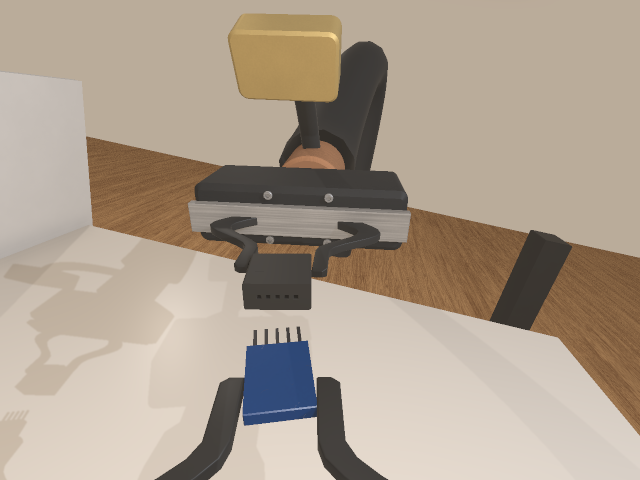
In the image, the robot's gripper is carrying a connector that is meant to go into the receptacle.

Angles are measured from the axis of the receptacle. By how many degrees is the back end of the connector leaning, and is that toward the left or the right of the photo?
7°, toward the right.
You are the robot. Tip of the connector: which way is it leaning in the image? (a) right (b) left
b
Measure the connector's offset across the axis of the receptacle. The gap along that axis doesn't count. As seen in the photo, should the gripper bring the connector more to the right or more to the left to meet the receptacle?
It should bring it more to the left.
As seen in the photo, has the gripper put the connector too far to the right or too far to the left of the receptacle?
It has put it too far to the right.
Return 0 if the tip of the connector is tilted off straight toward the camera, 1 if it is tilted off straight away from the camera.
0
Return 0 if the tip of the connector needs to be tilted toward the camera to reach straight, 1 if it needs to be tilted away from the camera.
1
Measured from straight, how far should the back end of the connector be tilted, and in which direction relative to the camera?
2°, toward the camera
